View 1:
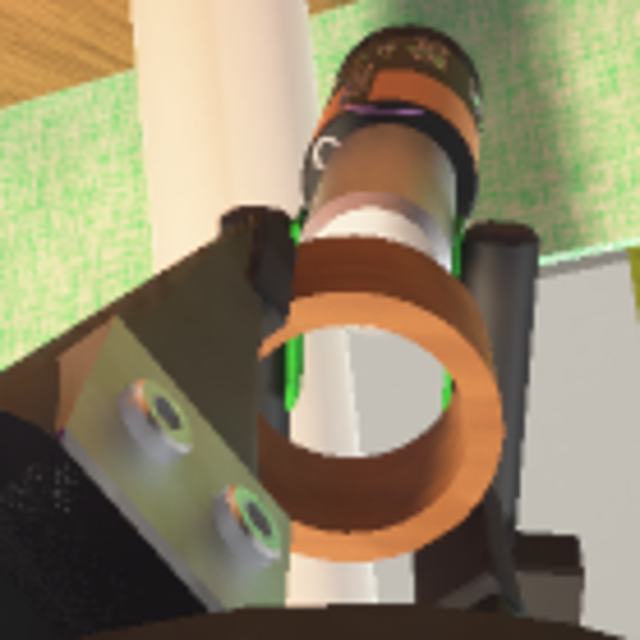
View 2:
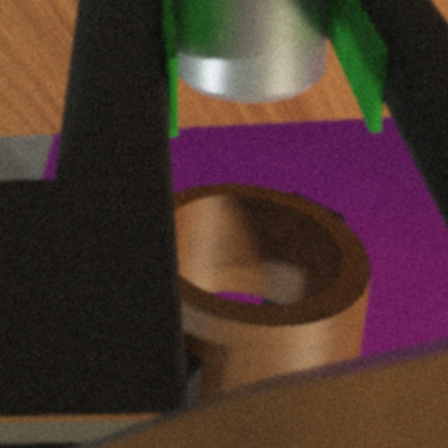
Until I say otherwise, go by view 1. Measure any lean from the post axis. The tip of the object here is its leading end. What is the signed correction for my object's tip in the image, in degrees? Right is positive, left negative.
4°

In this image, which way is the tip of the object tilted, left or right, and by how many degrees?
Left, 4 degrees

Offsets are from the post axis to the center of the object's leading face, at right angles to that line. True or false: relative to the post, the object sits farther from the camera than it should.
True

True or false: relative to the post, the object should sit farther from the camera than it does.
False
